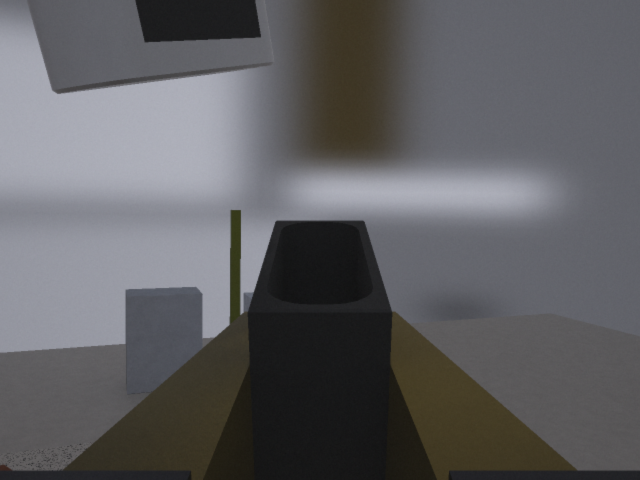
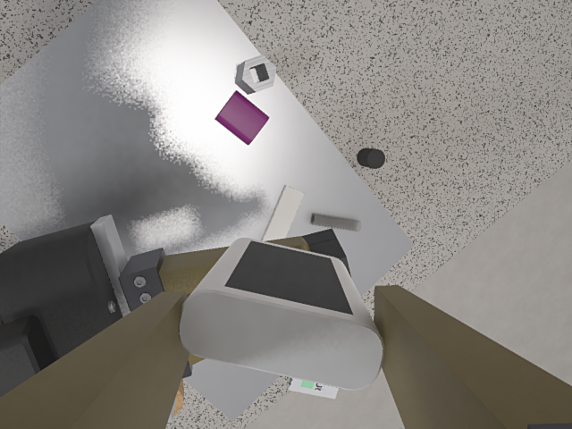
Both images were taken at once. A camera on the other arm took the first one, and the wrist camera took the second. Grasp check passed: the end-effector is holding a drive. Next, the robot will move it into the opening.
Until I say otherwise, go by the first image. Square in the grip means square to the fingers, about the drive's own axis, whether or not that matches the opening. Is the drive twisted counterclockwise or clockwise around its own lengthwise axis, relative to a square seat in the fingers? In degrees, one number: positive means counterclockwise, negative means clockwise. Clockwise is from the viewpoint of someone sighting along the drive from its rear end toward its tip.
-14.0

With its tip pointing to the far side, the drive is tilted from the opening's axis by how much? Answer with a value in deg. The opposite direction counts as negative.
0.1

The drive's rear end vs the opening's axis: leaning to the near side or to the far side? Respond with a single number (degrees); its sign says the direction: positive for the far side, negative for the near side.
-0.1

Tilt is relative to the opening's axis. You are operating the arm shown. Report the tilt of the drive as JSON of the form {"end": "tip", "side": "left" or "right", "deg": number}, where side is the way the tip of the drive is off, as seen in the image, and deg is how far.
{"end": "tip", "side": "right", "deg": 8.0}

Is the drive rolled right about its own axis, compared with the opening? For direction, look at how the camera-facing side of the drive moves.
no

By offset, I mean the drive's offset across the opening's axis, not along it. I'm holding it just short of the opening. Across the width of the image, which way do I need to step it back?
To the right.

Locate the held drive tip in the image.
(181, 77)

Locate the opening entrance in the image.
(319, 254)

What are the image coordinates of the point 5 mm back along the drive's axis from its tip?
(174, 46)

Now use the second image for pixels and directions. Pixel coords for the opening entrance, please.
(297, 291)

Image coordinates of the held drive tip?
(286, 266)

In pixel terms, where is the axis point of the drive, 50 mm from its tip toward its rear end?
(283, 304)

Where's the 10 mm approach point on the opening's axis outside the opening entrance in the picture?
(298, 300)

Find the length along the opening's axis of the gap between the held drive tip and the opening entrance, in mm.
32 mm

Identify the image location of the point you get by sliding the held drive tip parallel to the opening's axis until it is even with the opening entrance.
(283, 243)

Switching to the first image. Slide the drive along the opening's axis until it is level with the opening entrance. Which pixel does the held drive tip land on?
(193, 254)

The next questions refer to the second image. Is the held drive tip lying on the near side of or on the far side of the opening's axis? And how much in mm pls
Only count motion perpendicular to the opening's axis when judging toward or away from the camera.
near side, 23 mm

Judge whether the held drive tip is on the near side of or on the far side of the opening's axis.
near side
